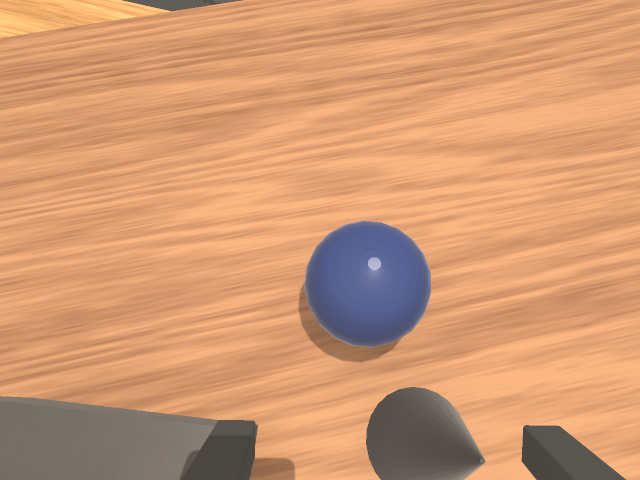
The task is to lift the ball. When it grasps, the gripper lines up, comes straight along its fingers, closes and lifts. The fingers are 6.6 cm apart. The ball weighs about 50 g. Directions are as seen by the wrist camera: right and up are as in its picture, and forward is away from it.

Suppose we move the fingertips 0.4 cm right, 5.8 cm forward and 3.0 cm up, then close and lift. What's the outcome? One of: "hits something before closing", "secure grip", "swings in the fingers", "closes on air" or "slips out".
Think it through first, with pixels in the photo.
Open fingertips: (288, 290) and (462, 293)
Their height above the table: 5.0 cm
Way in: clear.
The fingers overlap it by 0.2 cm from their tips.
They meet a corner or a slope.
That's too steep for friction to hold.
Answer: slips out
